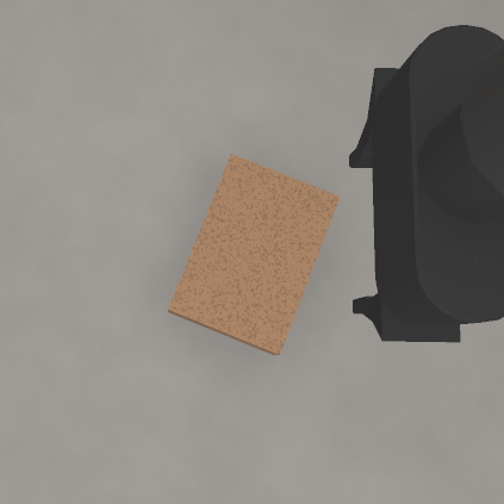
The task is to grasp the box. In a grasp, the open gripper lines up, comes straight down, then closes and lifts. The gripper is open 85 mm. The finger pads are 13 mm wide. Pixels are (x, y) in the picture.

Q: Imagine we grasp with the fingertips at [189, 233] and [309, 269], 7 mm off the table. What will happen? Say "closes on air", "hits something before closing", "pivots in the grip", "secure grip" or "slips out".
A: secure grip
